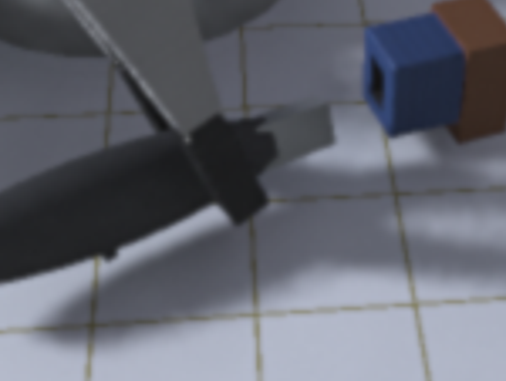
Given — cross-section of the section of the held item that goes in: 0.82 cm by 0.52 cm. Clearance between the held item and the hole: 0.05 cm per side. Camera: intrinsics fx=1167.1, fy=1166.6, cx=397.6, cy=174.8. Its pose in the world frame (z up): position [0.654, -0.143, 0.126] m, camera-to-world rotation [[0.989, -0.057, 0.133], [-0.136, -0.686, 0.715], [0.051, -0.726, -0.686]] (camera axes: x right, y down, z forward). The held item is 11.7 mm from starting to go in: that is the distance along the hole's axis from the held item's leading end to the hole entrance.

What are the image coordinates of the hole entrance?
(377, 83)
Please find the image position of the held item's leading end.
(325, 119)
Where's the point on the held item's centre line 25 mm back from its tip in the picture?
(198, 166)
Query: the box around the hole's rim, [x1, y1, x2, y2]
[369, 53, 385, 113]
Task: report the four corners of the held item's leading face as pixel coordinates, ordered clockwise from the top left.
(315, 95), (329, 102), (336, 142), (322, 135)
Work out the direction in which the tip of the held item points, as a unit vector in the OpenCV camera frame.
[0.82, -0.34, 0.45]
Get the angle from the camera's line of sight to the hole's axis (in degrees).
71
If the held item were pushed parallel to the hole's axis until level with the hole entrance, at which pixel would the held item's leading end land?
(386, 104)
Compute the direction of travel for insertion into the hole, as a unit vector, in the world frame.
[0.96, 0.28, 0.00]
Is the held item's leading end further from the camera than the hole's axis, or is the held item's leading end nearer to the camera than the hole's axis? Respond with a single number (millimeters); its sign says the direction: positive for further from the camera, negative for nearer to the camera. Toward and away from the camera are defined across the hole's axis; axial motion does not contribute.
-2
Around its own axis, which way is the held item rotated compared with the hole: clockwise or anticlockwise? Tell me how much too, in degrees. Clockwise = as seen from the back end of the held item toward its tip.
Unclear from this view: probably between 3° clockwise and 32° anticlockwise. I'd look again from closer, or from another side.
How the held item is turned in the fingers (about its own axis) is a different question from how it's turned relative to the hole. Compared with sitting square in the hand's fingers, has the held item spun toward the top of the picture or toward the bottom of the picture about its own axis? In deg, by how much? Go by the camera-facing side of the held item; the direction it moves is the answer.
Unclear from this view: probably between 28° up and 6° down. I'd look again from closer, or from another side.
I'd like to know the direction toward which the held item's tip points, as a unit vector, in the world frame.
[0.90, 0.45, -0.02]
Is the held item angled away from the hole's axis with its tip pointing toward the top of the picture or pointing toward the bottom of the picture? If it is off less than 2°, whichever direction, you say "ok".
up
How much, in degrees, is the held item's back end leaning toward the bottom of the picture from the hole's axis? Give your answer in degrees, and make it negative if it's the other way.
6
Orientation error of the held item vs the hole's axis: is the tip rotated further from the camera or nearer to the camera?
further
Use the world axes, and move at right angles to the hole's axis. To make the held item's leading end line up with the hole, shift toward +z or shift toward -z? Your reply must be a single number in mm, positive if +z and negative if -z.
2
